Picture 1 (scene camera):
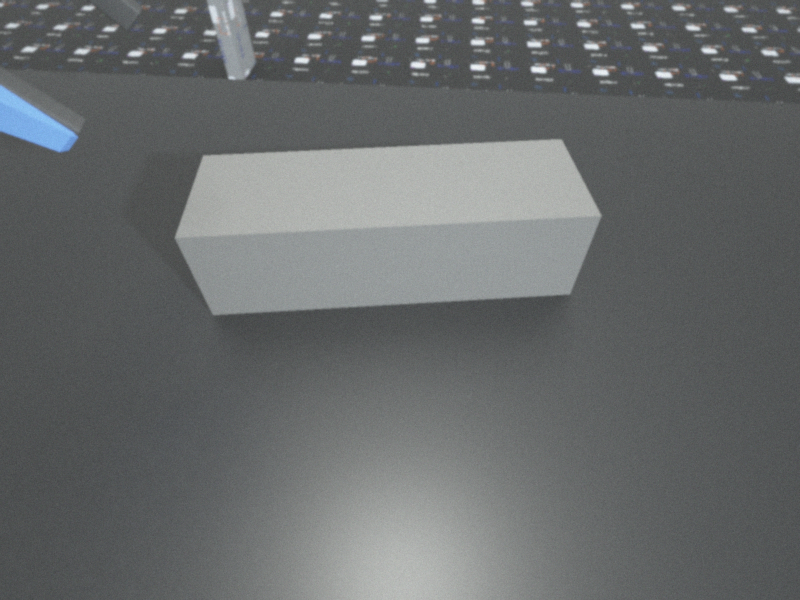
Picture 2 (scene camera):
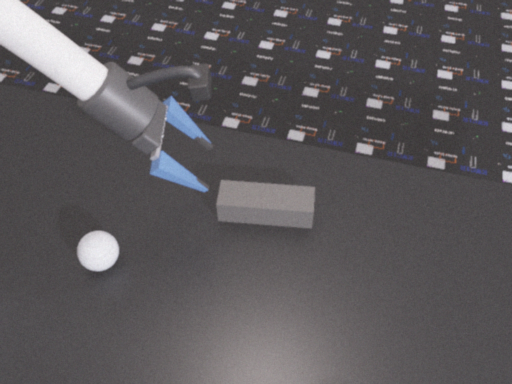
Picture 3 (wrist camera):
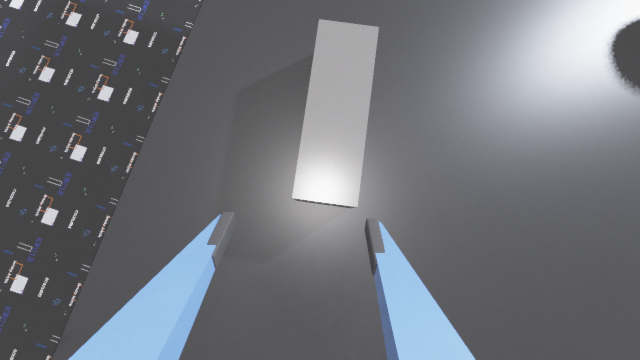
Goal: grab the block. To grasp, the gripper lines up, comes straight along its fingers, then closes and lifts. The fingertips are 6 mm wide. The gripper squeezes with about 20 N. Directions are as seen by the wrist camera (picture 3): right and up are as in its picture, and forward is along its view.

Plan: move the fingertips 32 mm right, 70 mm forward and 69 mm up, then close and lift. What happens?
It's held firmly, and lifts cleanly.
